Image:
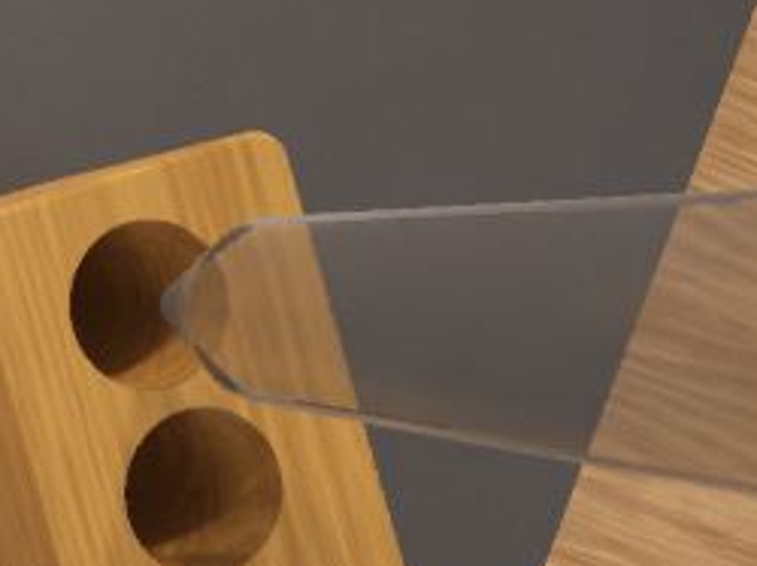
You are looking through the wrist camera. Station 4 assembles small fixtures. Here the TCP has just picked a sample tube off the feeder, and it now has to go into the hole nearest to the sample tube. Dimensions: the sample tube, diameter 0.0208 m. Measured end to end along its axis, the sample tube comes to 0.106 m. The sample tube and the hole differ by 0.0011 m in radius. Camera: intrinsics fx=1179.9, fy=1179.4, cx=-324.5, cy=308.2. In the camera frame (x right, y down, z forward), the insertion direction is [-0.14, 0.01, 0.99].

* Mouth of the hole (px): [150, 304]
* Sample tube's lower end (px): [179, 304]
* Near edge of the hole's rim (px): [69, 306]
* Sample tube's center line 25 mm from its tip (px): [314, 313]
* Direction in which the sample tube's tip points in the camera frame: [-0.15, -0.04, 0.99]
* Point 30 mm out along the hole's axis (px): [300, 301]
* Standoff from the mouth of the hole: 8 mm
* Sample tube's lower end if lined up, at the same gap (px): [185, 304]
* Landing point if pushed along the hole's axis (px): [144, 305]

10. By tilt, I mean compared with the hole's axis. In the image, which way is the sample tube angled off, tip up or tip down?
Tip up

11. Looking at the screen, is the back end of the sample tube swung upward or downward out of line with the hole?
downward

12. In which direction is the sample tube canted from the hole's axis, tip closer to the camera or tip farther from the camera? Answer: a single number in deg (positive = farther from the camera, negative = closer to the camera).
0

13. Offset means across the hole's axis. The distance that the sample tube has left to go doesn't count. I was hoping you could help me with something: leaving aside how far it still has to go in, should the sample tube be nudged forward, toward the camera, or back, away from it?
back

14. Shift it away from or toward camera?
Away
